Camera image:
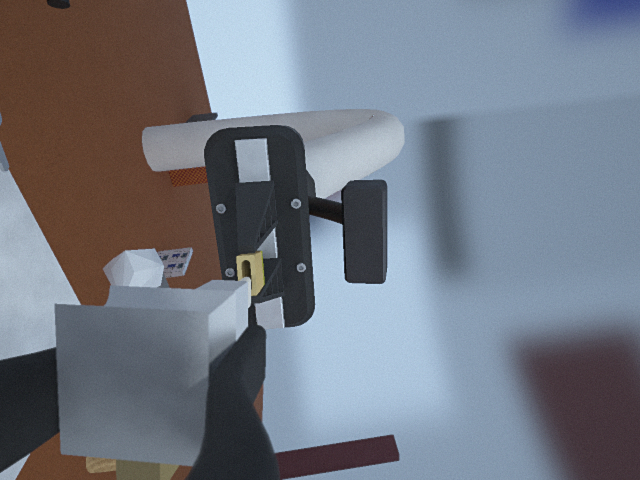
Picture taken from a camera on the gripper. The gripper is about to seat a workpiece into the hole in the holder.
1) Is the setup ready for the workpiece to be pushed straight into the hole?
No. Tilt the workpiece's rear end 7° right and 3° up in the image, pivoting on its leading end. Roll it 5° counterclockwise, as seen from its rear end. Shift the workpiece 5.4 mm up in the image. Then push it straight in.

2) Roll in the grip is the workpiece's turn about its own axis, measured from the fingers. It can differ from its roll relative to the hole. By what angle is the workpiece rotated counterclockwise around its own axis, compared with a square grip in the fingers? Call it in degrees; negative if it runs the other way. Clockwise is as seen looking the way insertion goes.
1
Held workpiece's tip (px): (247, 291)
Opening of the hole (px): (246, 275)
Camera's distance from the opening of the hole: 13.5 cm

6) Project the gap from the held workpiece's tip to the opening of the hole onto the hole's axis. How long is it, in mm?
Unclear from nearly end-on: about 0 to 9 mm. A side view would help.
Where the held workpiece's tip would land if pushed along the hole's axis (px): (248, 290)
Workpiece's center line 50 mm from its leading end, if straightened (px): (208, 335)
